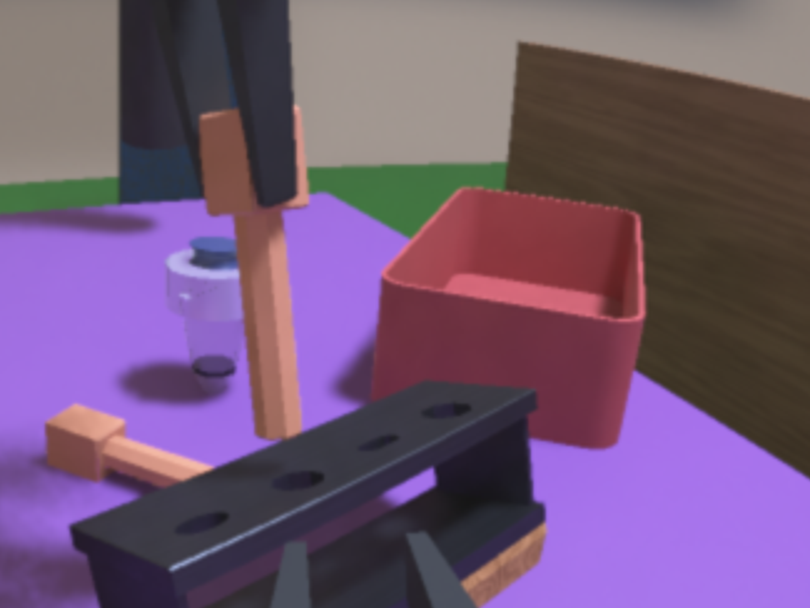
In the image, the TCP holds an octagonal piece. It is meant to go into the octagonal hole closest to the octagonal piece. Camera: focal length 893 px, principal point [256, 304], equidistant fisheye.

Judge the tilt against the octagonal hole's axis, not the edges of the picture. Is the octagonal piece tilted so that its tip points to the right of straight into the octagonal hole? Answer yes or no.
no

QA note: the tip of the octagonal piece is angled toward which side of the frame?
Left

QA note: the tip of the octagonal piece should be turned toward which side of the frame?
Right

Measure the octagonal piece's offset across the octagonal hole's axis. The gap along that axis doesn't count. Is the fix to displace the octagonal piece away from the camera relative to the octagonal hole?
No

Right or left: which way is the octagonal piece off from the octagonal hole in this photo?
It's off to the left.

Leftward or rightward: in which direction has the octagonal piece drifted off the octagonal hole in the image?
Leftward
